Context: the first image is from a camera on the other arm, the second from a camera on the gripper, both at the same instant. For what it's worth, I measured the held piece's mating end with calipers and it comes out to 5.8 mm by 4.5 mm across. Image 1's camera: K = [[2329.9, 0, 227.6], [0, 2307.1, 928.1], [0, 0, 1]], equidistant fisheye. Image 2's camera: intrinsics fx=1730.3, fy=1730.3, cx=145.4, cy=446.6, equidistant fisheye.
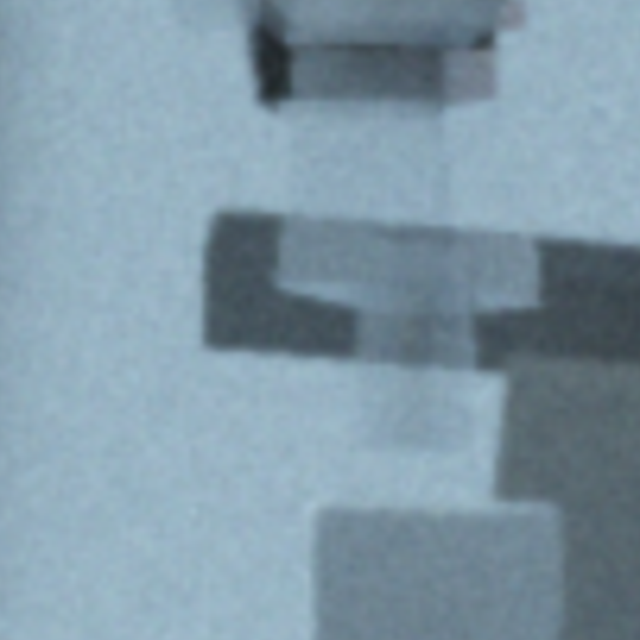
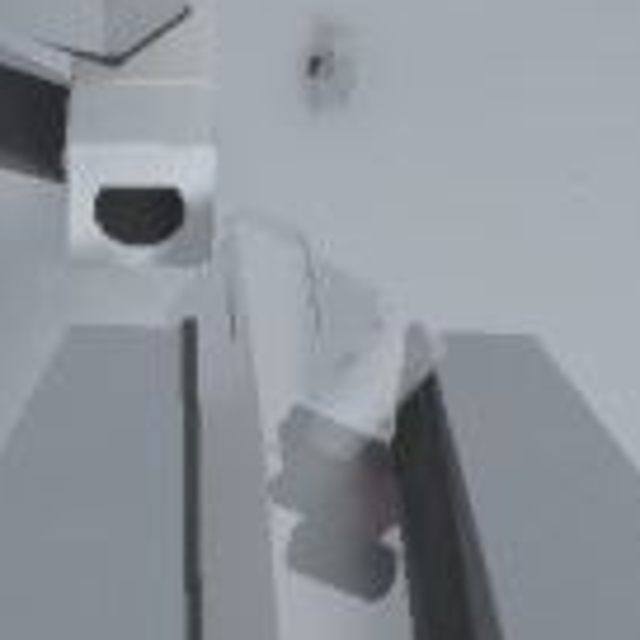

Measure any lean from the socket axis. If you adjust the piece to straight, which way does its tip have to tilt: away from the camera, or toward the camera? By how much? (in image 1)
Away from the camera, 2 degrees
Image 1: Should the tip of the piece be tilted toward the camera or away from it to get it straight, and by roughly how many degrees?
Away from the camera, 2°
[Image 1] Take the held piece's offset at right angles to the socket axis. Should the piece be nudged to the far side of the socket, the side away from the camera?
No
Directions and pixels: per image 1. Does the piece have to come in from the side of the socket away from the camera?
Yes
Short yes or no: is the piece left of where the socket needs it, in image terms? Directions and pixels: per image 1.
Yes
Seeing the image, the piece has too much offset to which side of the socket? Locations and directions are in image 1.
The left
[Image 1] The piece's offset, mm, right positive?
-0.8 mm
